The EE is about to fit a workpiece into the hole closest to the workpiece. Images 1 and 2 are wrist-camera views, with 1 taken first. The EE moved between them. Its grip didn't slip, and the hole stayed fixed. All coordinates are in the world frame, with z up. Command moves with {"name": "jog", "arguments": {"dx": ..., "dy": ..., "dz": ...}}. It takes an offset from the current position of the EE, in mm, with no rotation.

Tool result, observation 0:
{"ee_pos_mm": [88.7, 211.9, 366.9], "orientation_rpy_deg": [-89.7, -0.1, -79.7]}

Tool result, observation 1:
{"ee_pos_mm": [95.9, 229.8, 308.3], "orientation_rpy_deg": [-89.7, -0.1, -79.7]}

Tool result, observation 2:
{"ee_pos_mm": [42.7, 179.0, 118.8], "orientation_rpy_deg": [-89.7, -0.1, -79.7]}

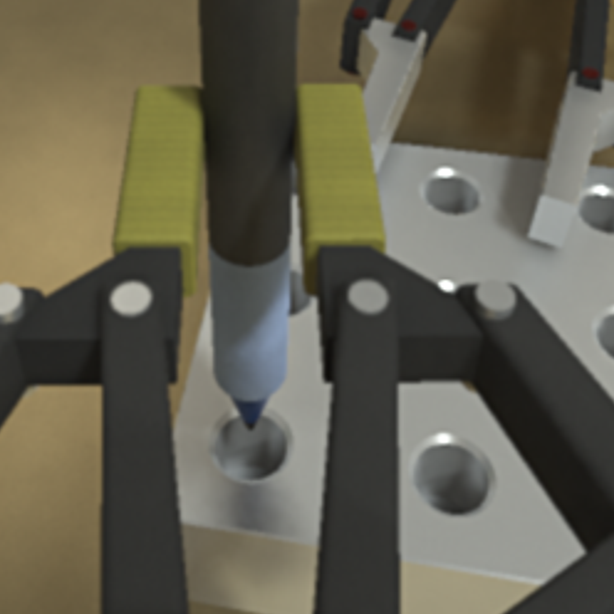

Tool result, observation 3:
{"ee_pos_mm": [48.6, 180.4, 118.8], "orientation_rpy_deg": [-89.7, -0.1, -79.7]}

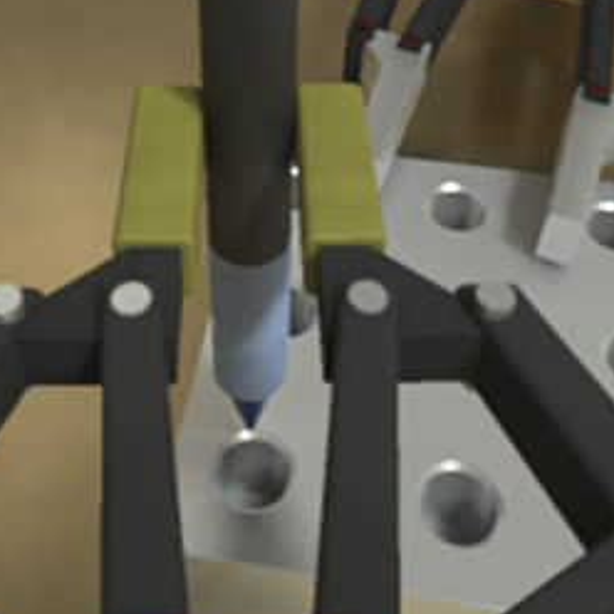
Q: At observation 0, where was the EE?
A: [88.7, 211.9, 366.9]

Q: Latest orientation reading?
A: [-89.7, -0.1, -79.7]
